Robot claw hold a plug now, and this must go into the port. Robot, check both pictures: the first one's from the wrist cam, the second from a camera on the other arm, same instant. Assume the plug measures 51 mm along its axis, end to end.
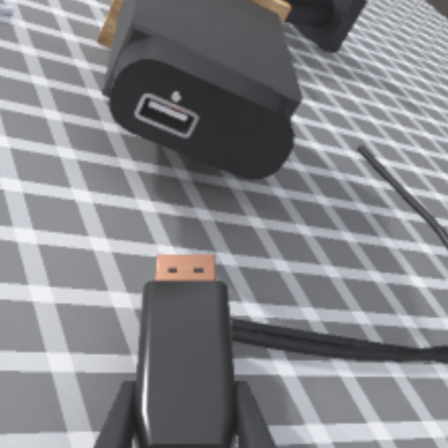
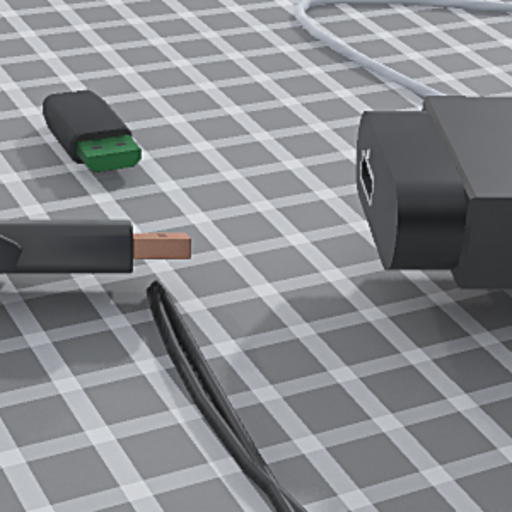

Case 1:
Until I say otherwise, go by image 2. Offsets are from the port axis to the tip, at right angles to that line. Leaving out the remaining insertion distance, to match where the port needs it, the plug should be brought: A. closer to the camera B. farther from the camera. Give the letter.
B

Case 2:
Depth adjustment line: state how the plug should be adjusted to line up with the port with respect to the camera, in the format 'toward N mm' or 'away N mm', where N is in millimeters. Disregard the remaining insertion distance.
away 4 mm

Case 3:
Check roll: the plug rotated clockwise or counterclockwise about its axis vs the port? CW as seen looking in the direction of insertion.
Counterclockwise

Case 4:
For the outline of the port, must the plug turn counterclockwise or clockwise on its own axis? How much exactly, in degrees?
Clockwise, 24.5°

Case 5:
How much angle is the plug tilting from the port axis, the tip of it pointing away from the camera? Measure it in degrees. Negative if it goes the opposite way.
0.0
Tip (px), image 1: [185, 261]
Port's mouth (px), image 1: [166, 115]
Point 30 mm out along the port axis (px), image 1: [163, 181]
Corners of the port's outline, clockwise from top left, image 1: [146, 96], [195, 117], [186, 134], [137, 114]
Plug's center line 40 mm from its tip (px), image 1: [185, 407]
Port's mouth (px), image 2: [366, 177]
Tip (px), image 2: [189, 246]
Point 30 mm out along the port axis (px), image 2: [228, 176]
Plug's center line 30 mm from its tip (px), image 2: [45, 246]
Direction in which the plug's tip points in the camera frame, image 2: [0.99, -0.02, 0.12]
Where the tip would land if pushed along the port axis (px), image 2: [369, 246]
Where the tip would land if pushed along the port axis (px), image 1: [185, 168]
